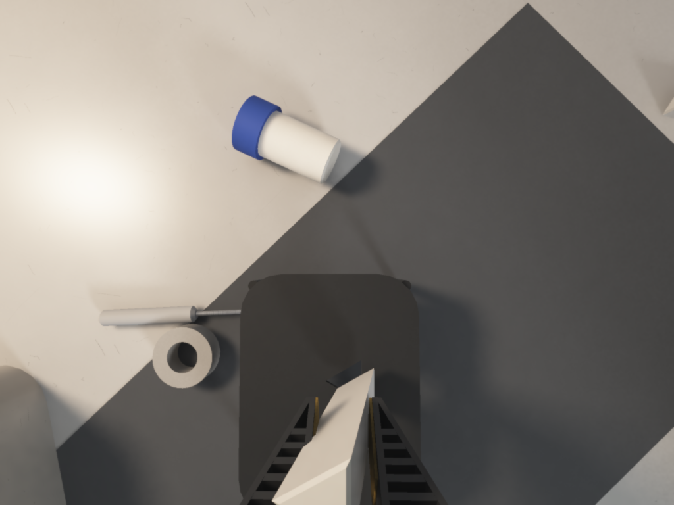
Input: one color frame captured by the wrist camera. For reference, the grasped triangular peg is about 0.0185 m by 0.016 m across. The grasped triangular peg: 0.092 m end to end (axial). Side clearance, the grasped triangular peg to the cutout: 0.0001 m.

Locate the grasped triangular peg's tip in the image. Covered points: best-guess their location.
(361, 388)
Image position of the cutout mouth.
(349, 381)
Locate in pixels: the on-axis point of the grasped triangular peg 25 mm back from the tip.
(356, 406)
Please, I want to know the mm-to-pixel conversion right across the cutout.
2.2
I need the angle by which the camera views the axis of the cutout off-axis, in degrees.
16
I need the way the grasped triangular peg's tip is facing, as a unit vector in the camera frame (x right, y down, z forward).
[0.15, 0.11, 0.98]
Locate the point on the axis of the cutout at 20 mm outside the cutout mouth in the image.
(350, 396)
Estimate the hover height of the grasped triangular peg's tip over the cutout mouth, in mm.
6.1
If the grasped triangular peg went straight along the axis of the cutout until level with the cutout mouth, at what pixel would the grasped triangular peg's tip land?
(361, 384)
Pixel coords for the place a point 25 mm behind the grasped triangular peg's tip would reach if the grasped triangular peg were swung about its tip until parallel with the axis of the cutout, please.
(365, 410)
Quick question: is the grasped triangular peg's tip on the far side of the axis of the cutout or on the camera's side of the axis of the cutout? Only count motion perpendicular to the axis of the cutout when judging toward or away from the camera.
far side
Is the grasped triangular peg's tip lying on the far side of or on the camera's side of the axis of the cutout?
far side
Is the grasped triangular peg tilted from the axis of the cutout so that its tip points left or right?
right
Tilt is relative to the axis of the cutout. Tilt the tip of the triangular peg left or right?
Left
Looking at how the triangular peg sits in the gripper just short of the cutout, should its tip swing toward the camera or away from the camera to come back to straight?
Its tip should swing 4° toward the camera.
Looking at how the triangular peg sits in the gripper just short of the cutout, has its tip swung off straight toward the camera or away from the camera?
Its tip has swung 4° away from the camera.
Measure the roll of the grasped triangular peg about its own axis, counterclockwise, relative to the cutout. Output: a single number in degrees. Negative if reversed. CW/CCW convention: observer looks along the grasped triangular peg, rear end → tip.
0
